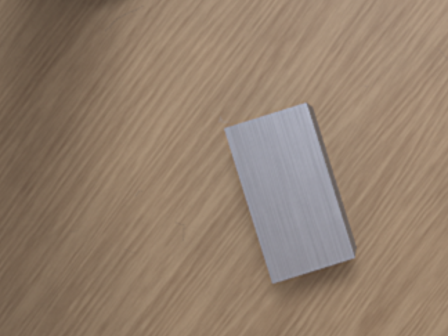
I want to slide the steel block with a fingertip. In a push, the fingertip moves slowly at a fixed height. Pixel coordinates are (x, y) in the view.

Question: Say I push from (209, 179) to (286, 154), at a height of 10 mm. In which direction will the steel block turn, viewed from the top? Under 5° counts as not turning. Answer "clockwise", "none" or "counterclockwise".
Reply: clockwise
